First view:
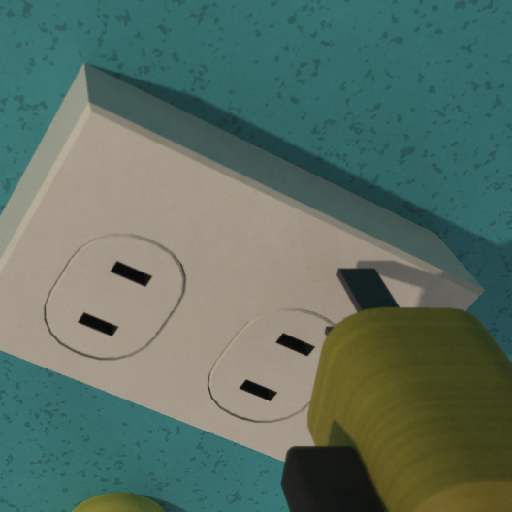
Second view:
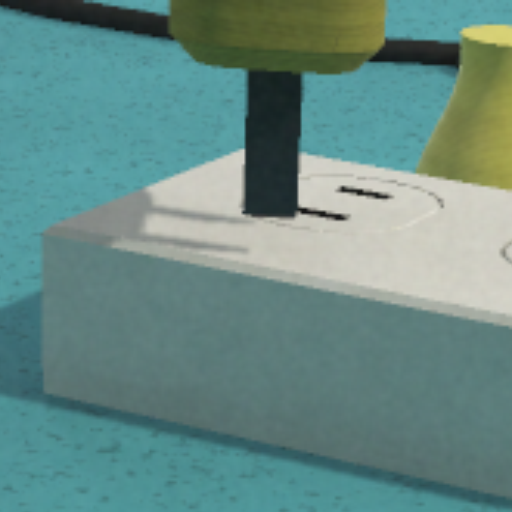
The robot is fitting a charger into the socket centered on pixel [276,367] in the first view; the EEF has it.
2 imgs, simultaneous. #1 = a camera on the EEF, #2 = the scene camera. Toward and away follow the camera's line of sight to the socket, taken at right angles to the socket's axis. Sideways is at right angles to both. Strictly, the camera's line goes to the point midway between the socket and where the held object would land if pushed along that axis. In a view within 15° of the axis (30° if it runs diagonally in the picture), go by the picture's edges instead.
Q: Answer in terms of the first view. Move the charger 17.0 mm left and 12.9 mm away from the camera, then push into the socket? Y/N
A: No. Turn the charger 27° clockwise, as seen from its tail end. Then make that move, and push it straight in.
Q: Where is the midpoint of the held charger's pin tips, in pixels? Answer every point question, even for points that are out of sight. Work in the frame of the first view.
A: (348, 299)
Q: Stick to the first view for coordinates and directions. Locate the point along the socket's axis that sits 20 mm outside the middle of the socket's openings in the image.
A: (307, 447)
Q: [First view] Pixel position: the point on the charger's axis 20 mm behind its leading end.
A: (392, 380)
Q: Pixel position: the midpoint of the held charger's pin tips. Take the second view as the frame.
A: (270, 203)
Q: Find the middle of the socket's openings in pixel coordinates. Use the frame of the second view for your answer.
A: (342, 203)
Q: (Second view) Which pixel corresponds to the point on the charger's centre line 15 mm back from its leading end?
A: (275, 75)
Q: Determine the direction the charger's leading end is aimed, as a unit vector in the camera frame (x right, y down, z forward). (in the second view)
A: [-0.07, 0.90, 0.44]
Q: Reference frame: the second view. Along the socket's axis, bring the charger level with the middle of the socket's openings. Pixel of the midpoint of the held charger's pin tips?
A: (269, 241)
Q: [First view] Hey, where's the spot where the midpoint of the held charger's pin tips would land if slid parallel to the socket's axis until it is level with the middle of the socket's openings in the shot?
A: (339, 285)
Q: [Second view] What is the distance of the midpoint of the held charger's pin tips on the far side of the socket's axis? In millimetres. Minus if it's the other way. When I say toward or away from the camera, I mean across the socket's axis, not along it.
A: -19.4
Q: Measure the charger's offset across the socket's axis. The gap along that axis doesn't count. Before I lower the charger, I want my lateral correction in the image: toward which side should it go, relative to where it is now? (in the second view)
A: The right.
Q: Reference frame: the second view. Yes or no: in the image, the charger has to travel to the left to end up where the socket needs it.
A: No
